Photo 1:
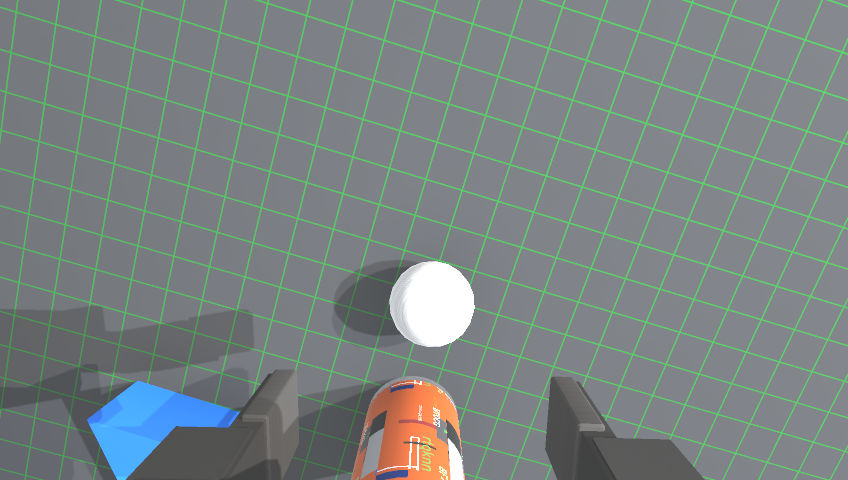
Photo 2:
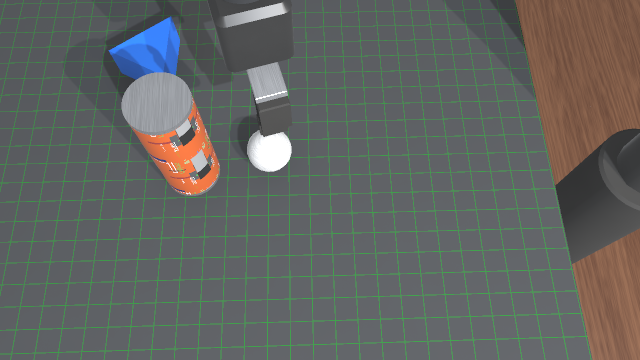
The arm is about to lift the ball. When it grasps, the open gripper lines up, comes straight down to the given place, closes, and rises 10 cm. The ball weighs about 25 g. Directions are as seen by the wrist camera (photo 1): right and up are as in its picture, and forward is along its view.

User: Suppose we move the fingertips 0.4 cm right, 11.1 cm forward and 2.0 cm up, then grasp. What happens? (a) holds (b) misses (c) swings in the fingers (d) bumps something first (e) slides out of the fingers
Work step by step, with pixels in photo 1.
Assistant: Open fingertips: [364, 291] and [496, 294]
Their height above the table: 1.3 cm
Way in: clear.
The fingers overlap it by 3.0 cm from their tips.
Width at the pads: 4.2 cm
Once gripped, the pads press on it head-on.
Weight: about 25 g
Center of mass: [431, 303], 0.3 cm horizontally from the middle of where it's gripped
The pads can hold that.
Answer: a

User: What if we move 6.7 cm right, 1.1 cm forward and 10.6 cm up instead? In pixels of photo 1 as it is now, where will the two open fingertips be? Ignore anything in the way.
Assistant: [526, 48] and [756, 53]

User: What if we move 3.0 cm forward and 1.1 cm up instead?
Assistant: [322, 344] and [523, 350]

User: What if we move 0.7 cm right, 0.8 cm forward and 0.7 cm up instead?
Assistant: [329, 372] and [563, 379]

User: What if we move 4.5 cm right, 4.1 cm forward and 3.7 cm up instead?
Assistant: [449, 266] and [637, 270]
